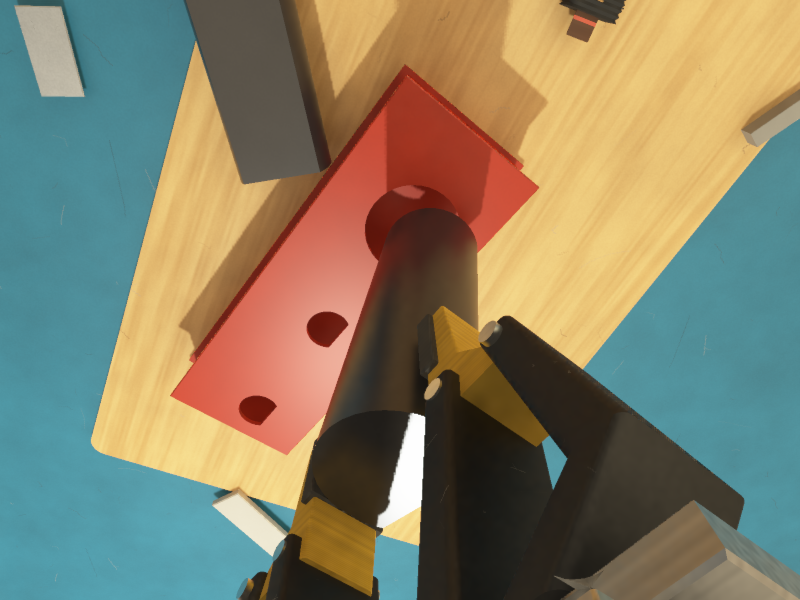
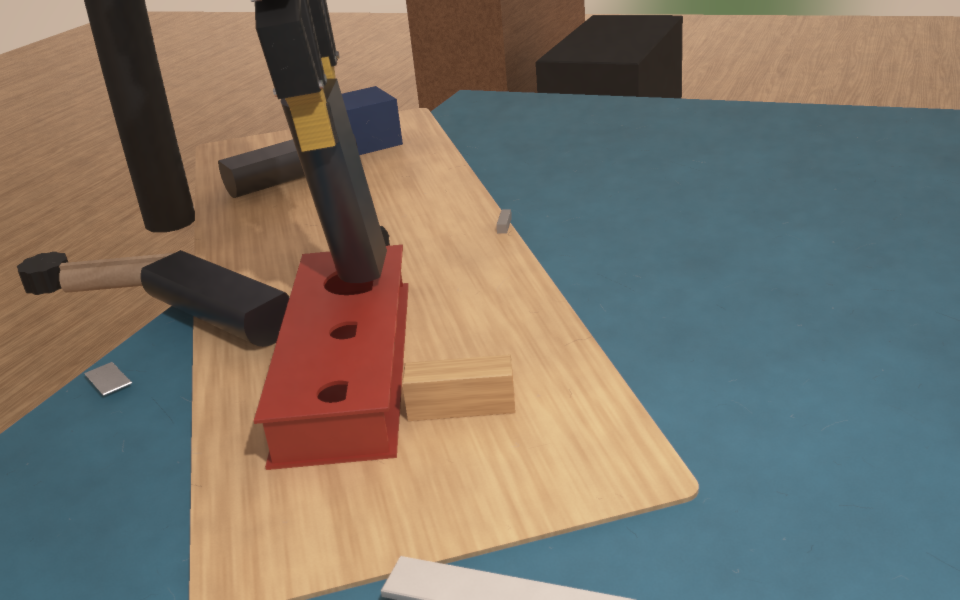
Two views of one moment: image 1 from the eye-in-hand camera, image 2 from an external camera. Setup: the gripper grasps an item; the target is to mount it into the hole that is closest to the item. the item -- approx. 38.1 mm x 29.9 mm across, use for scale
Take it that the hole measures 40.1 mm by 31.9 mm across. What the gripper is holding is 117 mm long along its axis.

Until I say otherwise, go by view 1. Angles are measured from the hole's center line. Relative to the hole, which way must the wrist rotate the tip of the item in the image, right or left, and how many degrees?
Left, 8 degrees
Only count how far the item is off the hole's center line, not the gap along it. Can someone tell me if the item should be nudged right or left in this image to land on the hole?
It should be nudged left.
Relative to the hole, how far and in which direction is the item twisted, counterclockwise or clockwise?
It's twisted 6° clockwise.
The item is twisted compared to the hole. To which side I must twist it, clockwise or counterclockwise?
Counterclockwise
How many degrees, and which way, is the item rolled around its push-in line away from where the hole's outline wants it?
6° clockwise.
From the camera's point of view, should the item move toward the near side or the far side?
Toward the near side.
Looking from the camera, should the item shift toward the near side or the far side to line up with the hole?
Near side
